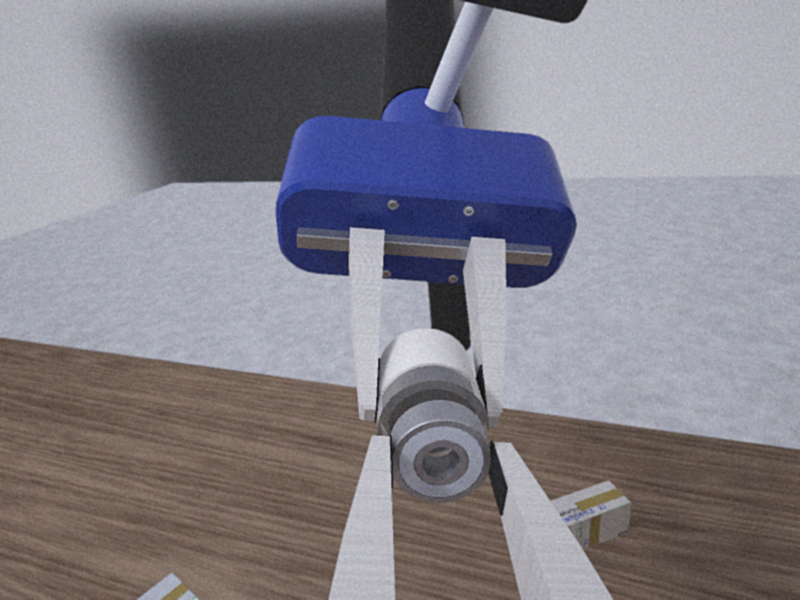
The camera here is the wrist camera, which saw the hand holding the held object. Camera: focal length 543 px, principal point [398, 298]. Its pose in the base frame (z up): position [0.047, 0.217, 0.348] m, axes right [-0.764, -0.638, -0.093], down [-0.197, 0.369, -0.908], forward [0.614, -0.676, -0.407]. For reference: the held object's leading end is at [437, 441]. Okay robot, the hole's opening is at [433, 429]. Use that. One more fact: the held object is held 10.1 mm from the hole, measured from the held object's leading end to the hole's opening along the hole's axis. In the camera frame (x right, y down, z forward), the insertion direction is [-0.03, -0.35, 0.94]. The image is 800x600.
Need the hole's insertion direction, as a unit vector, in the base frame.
[0.67, -0.74, -0.06]
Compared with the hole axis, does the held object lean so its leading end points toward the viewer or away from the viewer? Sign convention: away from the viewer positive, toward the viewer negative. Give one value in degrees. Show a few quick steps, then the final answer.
If it were straight, the held object would be seen about 36° from end-on
It's seen about 36° from end-on
Its tail end leans 36 - 36 = 0°
Answer: 0
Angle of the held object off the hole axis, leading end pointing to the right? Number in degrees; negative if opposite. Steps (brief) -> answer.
Leading end at [437, 441]
10 mm back along its center line: [441, 461]
If it were straight, that would be at [440, 461]
The difference has a component of 0.2 px to the right
At about 3.29 px/mm, that's 0.2 / 3.29 = 0.1 mm
Its tail end leans asin(0.1 / 10) = 1° that way, so its leading end points to the left
Answer: -1
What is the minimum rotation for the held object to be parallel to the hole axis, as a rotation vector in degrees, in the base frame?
[0, 0, 0]
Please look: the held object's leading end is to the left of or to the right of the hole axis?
Right
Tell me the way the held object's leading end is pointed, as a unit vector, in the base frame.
[0.67, -0.74, -0.06]
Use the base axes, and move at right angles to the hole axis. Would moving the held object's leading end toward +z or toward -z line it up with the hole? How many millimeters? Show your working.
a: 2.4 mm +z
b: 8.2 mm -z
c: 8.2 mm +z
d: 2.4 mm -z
Move to the right ≈ -0.9 mm, along [-0.74, -0.67, 0.06]
Move away from the viewer ≈ 2.3 mm, along [-0.08, 0.00, -1.00]
z: -0.9 × 0.06 + 2.3 × -1.0 = -2.4 mm
Answer: d
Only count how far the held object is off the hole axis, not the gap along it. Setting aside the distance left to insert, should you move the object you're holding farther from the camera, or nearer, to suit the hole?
Farther
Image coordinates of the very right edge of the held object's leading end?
[484, 434]
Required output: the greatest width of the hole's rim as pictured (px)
93
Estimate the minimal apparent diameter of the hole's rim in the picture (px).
78
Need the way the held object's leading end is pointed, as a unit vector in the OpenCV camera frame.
[-0.04, -0.35, 0.94]
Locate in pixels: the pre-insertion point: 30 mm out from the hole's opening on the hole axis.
[442, 489]
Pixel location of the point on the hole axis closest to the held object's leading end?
[435, 447]
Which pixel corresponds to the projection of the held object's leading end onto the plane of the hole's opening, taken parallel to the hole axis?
[434, 423]
